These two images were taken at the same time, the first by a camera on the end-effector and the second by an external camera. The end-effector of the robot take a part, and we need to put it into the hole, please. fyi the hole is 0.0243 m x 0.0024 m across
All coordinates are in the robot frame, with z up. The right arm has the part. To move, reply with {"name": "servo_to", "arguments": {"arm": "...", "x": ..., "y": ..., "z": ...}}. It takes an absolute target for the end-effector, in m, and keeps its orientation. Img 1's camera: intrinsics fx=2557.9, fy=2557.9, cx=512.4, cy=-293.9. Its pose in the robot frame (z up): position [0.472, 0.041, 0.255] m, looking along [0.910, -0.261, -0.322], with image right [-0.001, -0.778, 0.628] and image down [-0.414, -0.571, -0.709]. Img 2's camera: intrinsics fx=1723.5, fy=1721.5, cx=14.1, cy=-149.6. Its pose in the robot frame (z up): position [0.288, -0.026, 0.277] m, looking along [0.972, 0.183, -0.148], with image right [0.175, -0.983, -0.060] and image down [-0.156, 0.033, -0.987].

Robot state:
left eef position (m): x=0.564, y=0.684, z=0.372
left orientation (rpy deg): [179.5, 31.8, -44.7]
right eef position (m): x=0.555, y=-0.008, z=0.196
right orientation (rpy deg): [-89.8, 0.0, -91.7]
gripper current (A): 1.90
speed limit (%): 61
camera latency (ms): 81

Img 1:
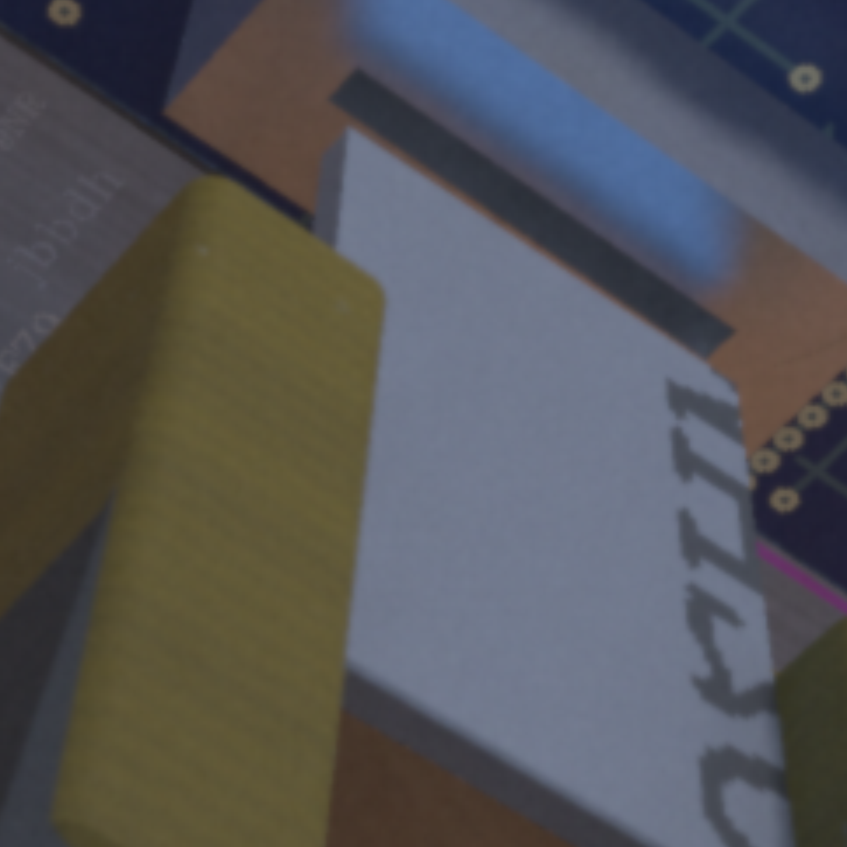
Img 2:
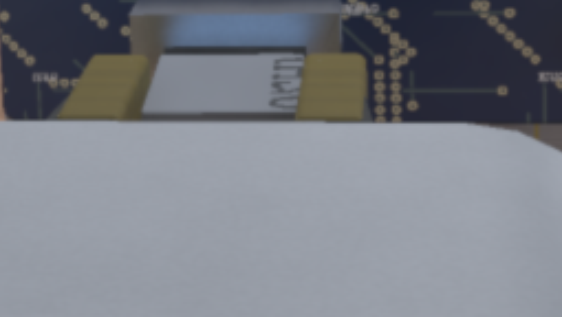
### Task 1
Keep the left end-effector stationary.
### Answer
{"name": "servo_to", "arguments": {"arm": "left", "x": 0.564, "y": 0.684, "z": 0.372}}
